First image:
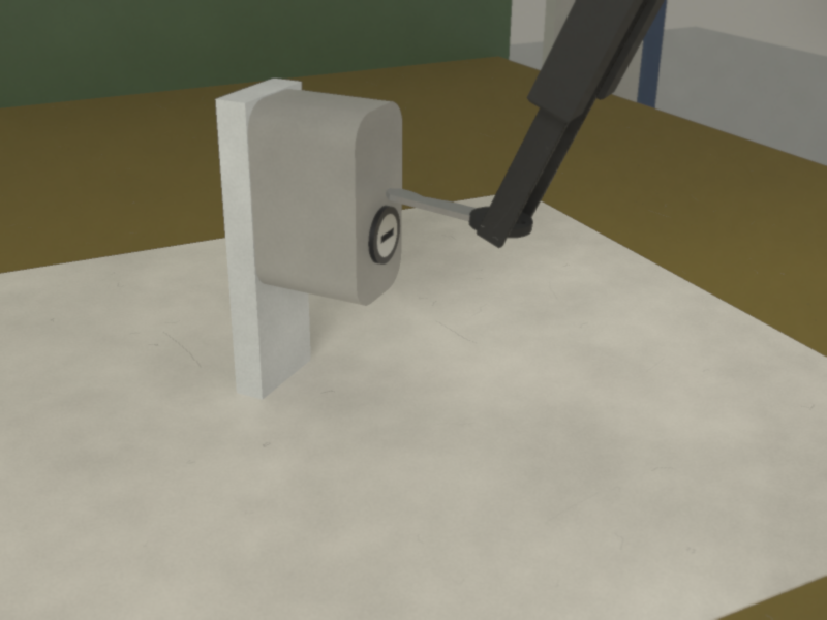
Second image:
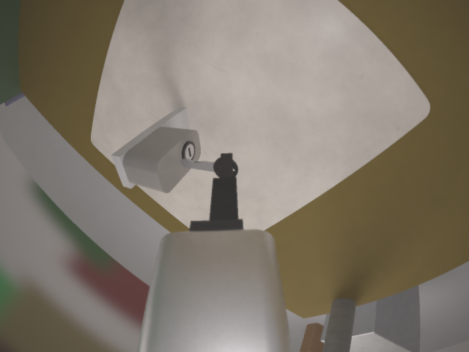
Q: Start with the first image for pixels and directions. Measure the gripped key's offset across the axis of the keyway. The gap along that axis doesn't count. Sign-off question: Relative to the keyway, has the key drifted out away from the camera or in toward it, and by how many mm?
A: In toward the camera, 6 mm
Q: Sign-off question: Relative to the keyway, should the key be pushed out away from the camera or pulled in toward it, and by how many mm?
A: Out away from the camera, 6 mm
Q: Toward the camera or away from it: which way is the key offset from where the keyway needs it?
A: Toward
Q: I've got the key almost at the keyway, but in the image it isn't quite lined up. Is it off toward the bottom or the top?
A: top
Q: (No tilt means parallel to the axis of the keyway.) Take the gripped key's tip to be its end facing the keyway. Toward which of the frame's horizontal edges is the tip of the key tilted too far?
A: Toward the top edge
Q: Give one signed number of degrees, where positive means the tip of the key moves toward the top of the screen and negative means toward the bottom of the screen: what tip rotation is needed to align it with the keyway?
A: -4.8
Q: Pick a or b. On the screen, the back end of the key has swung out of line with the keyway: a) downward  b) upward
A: a
